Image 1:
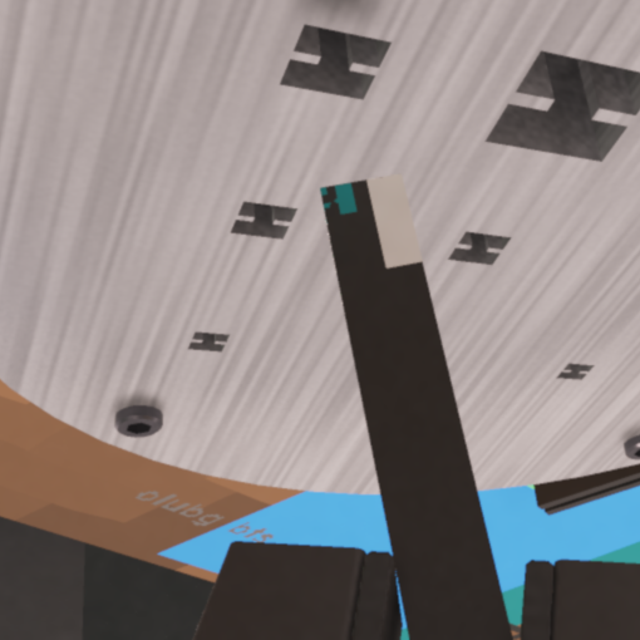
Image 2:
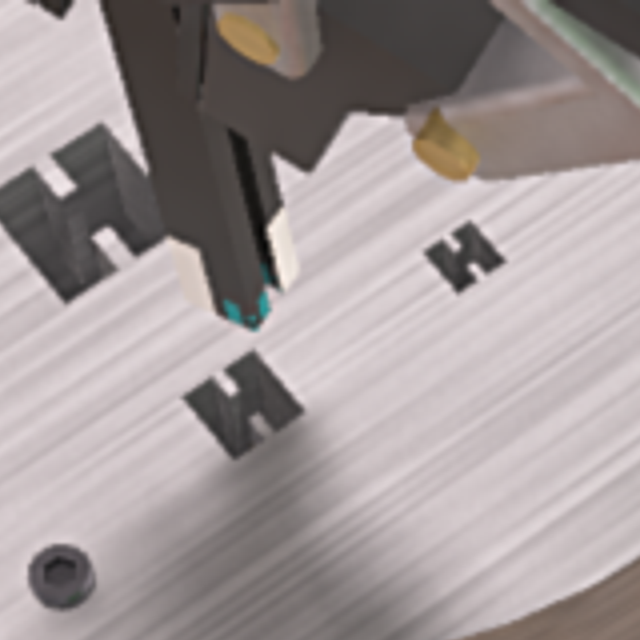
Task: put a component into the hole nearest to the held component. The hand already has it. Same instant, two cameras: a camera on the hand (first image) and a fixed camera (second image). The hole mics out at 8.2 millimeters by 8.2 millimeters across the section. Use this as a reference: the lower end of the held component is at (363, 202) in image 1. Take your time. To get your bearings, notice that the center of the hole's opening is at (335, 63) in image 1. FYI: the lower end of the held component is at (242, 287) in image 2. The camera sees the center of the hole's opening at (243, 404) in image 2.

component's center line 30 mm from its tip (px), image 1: (431, 509)
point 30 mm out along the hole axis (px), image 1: (363, 340)
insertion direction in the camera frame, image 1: [-0.19, -0.83, 0.53]
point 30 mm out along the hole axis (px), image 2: (207, 224)
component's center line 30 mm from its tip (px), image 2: (183, 61)
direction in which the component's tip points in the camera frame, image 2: [0.03, 0.38, 0.93]
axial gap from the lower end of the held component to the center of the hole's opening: 13.2 mm
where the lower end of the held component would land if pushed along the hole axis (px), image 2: (256, 363)
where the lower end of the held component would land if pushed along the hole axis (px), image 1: (351, 92)
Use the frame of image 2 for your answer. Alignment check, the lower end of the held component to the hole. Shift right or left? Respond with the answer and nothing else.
left
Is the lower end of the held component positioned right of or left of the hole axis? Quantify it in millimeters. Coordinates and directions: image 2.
right, 1.9 mm
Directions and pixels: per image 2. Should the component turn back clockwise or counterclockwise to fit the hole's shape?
clockwise
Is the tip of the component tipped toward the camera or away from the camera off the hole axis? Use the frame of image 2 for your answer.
toward
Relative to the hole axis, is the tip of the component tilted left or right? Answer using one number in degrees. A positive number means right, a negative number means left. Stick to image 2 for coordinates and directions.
2
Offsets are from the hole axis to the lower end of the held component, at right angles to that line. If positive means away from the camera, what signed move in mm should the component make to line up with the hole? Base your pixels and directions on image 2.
-3.9 mm
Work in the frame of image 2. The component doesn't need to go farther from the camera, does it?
No, it doesn't.
